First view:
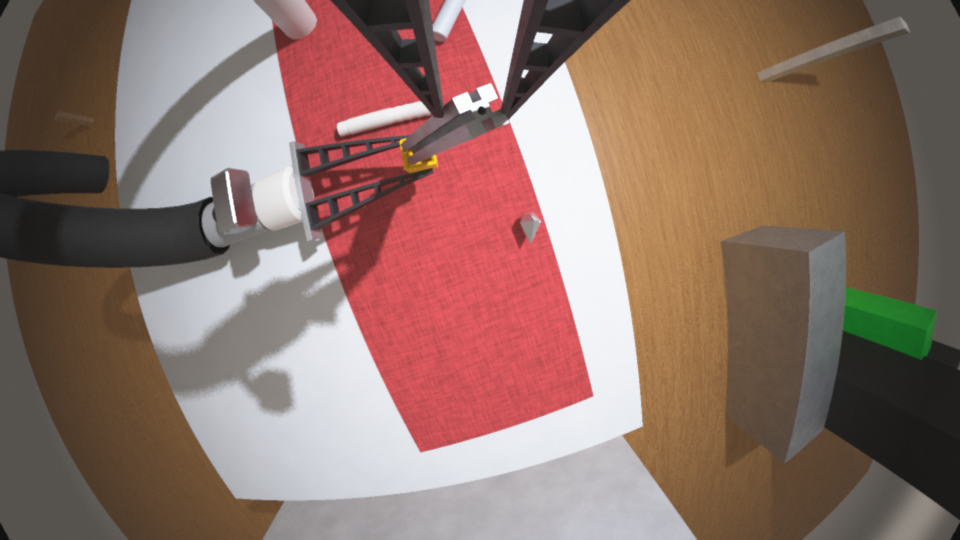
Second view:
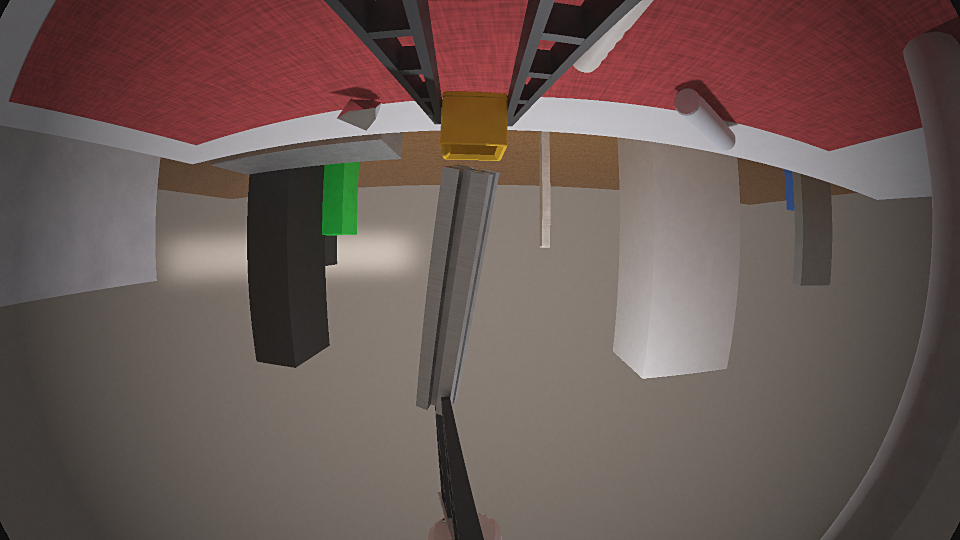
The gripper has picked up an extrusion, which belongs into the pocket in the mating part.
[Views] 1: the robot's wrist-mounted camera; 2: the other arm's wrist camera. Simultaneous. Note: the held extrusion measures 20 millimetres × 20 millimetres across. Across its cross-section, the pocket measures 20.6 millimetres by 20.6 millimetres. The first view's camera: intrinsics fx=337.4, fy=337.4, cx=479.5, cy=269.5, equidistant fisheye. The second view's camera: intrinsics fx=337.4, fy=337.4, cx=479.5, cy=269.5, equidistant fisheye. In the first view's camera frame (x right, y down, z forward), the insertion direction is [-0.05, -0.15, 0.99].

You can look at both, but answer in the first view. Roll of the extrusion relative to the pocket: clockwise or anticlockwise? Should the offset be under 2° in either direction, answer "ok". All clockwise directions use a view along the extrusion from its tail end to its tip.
Anticlockwise
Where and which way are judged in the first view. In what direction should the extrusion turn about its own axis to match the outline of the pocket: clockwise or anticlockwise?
Clockwise
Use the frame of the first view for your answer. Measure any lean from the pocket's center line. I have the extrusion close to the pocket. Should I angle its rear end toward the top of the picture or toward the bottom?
Top
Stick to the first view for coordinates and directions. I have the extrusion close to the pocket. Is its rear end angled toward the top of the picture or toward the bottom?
Bottom
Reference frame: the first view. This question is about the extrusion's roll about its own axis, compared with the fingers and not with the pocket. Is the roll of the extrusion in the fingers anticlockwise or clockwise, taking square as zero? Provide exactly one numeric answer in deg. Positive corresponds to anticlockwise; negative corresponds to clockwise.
29
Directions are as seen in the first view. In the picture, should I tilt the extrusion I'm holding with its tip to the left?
No
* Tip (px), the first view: [416, 149]
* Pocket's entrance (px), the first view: [417, 151]
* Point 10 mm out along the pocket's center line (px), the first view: [416, 149]
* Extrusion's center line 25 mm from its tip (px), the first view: [423, 145]
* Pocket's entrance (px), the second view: [472, 152]
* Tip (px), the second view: [472, 169]
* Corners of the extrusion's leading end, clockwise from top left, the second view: [442, 166], [458, 164], [499, 172], [488, 175]
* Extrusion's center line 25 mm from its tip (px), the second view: [463, 223]
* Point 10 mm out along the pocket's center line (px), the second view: [472, 174]
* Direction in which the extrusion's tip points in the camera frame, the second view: [0.17, -0.91, -0.38]
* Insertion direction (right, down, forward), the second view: [0.02, -1.00, -0.08]
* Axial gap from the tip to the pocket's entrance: 8 mm
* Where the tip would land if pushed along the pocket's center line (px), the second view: [473, 152]
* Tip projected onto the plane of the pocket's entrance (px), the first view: [417, 151]
